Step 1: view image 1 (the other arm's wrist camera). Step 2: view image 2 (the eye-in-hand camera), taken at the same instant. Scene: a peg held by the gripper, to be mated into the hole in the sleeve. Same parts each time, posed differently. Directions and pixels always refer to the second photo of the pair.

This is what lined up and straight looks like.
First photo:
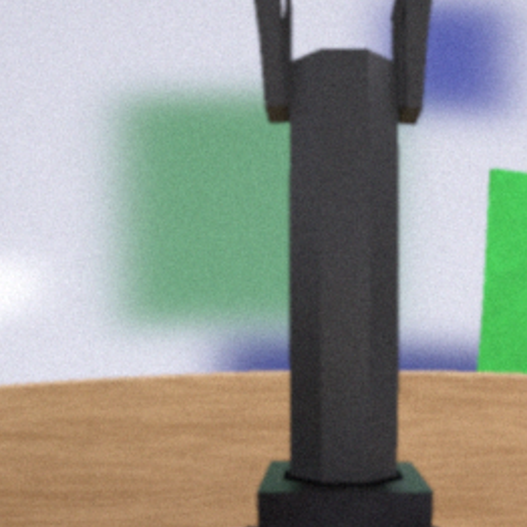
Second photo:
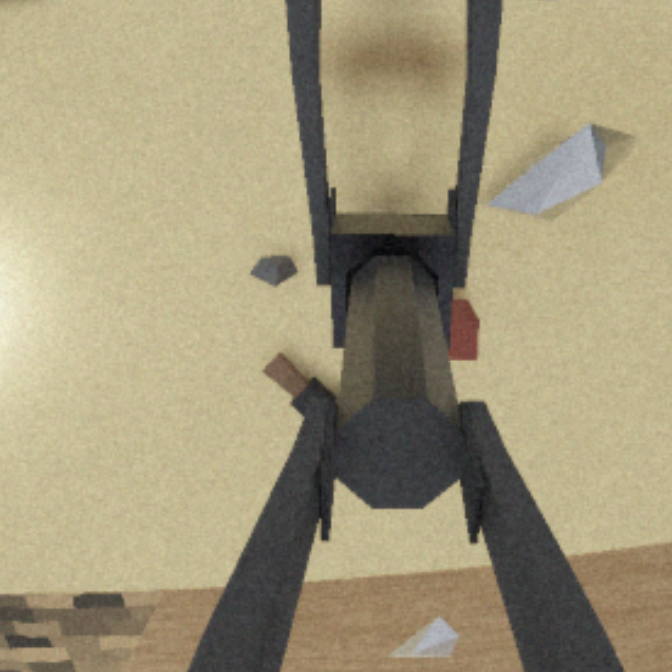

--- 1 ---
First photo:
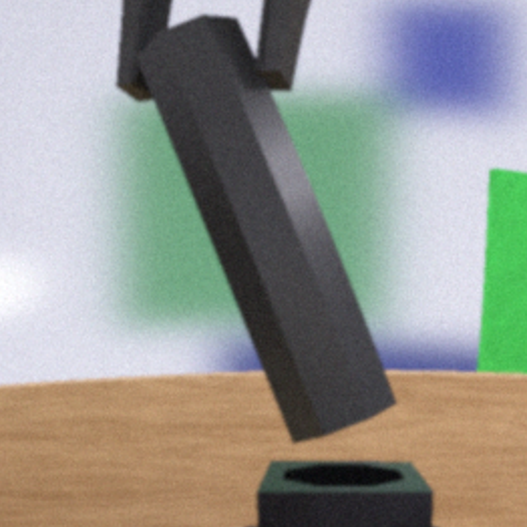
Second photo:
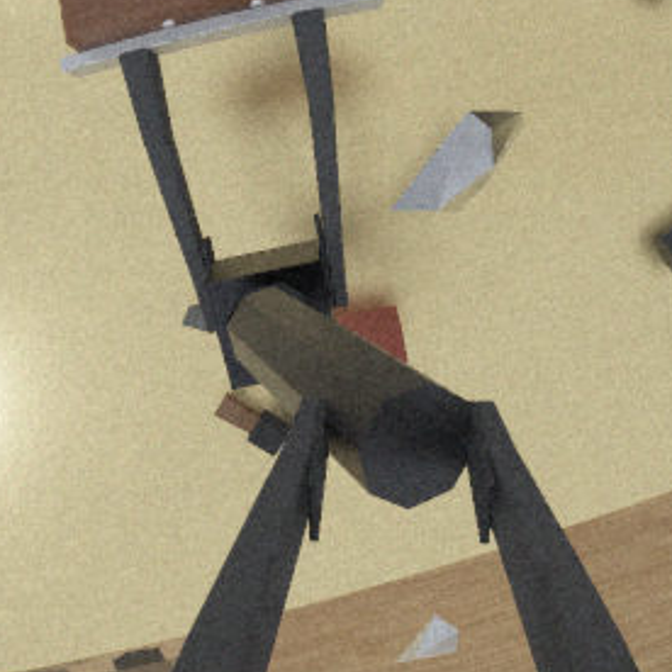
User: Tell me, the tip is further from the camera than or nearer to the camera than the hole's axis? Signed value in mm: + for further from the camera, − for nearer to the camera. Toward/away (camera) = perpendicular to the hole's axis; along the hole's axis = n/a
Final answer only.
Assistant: -4

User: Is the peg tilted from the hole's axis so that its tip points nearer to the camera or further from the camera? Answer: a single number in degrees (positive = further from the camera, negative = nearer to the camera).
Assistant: 9

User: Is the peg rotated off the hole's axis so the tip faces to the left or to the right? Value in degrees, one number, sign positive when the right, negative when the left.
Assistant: -19
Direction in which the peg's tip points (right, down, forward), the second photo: [-0.40, -0.30, 0.87]
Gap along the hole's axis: 15 mm

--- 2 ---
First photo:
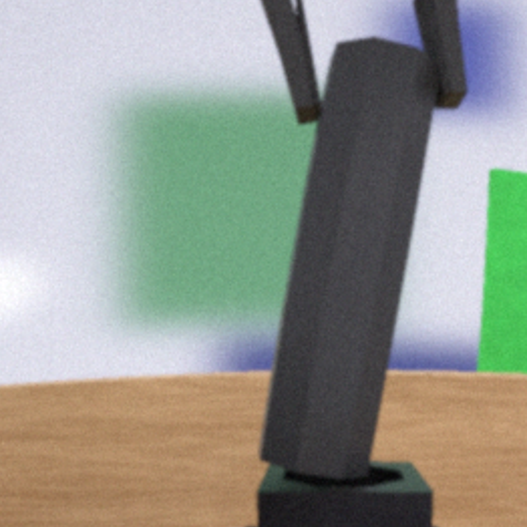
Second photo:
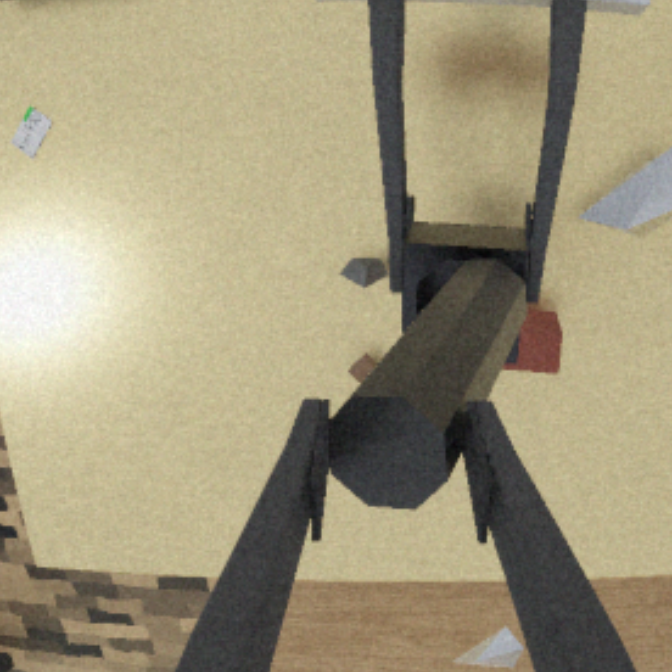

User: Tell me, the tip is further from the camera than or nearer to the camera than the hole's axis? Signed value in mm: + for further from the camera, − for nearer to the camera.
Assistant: -5

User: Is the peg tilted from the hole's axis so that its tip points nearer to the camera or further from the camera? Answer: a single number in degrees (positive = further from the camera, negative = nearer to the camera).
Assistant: -1

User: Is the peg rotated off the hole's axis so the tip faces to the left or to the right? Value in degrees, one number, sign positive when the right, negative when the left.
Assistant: 10
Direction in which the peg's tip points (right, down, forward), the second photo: [0.34, -0.41, 0.85]
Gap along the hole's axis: 4 mm

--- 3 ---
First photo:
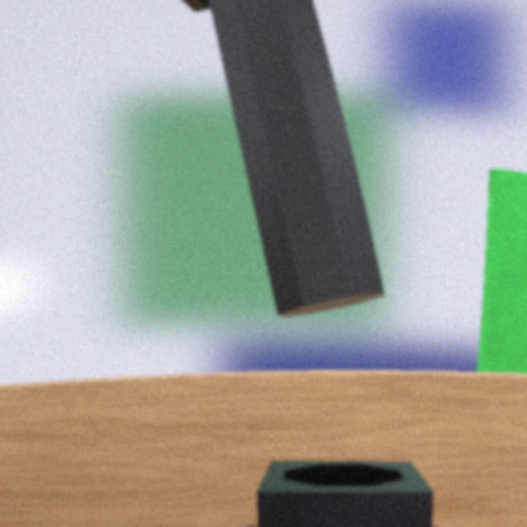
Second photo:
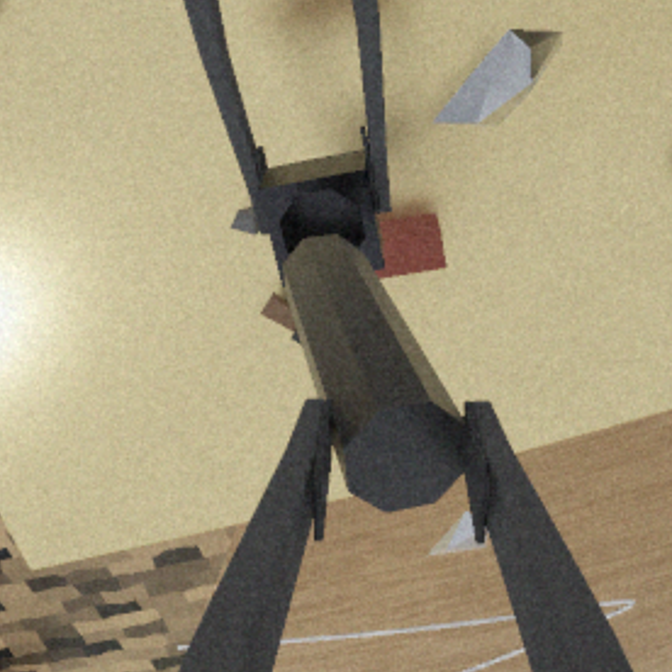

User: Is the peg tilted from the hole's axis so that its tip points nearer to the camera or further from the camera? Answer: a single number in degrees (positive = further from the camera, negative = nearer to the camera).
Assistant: 3

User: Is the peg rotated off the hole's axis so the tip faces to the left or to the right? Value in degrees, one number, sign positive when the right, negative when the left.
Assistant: -12
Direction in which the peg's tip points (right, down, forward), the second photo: [-0.20, -0.49, 0.85]
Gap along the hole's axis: 46 mm

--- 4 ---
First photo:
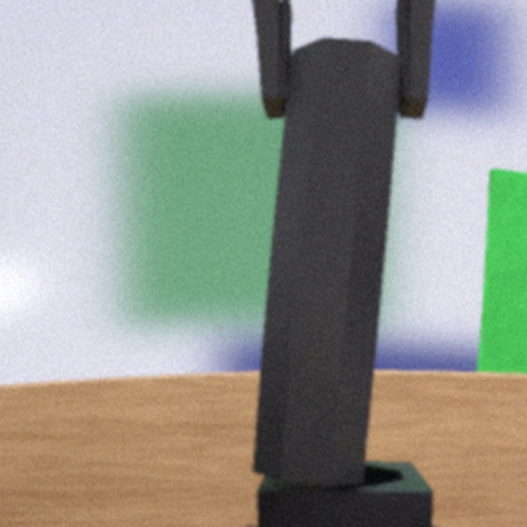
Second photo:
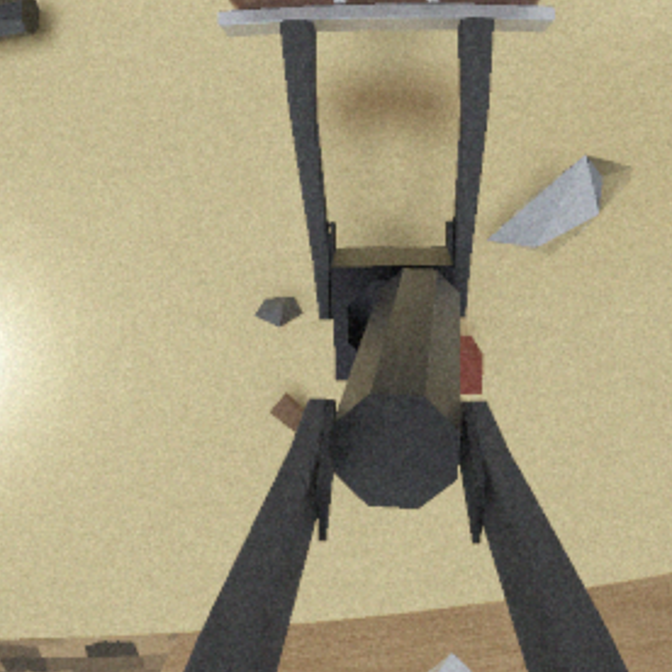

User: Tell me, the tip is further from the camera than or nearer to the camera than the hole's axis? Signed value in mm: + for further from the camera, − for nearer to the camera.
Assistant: -6

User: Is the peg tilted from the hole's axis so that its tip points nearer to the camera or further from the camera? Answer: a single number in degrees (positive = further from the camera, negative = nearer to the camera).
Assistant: 0

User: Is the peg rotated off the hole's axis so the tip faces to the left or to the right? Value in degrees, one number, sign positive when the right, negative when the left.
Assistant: 5
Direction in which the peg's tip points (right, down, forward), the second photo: [0.12, -0.38, 0.92]
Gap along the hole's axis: 1 mm

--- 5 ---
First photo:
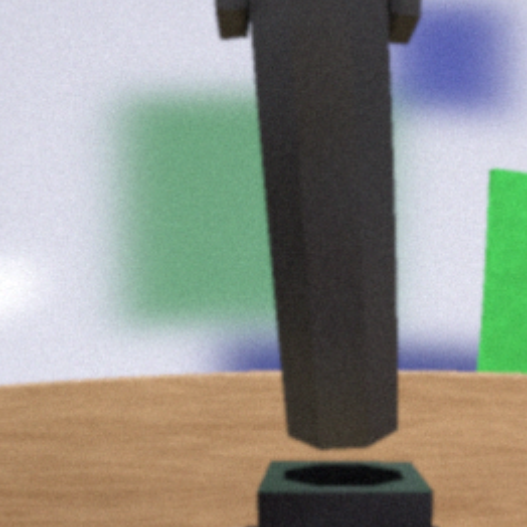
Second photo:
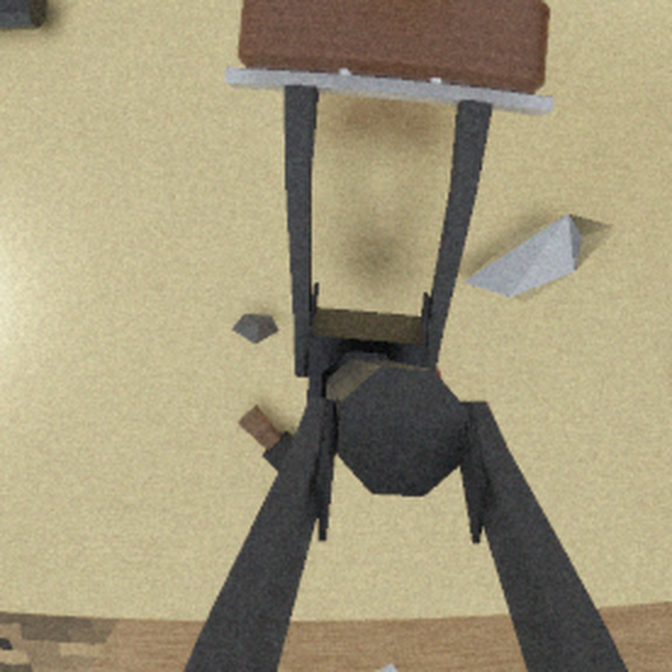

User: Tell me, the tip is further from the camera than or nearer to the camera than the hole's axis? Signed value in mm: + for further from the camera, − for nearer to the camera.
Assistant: -5

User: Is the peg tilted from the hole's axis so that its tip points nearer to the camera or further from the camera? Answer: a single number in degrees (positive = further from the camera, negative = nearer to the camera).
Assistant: 21

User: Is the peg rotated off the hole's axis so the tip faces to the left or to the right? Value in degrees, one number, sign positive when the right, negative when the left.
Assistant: -4
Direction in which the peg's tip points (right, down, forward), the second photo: [-0.06, -0.06, 1.00]
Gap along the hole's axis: 15 mm
